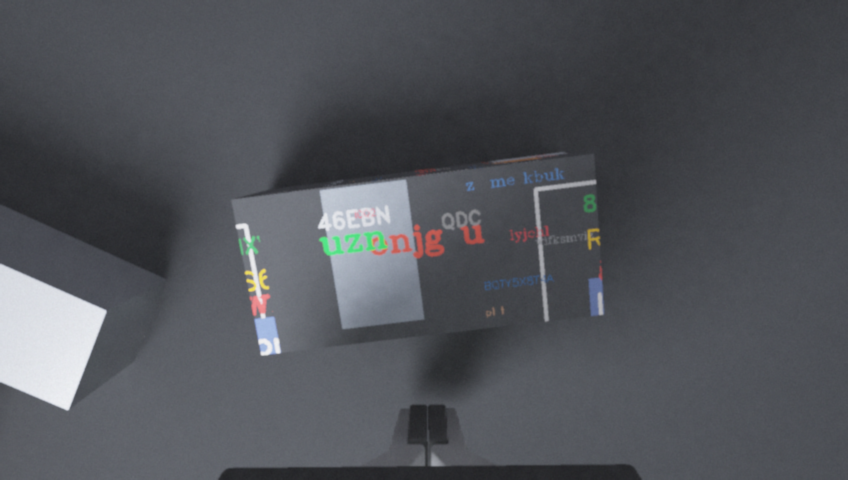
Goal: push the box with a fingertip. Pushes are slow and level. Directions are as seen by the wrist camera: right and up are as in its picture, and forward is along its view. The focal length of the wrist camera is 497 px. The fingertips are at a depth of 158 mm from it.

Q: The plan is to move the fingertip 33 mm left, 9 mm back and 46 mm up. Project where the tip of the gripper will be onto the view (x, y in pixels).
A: [317, 279]

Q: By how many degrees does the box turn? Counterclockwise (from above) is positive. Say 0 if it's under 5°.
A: -22
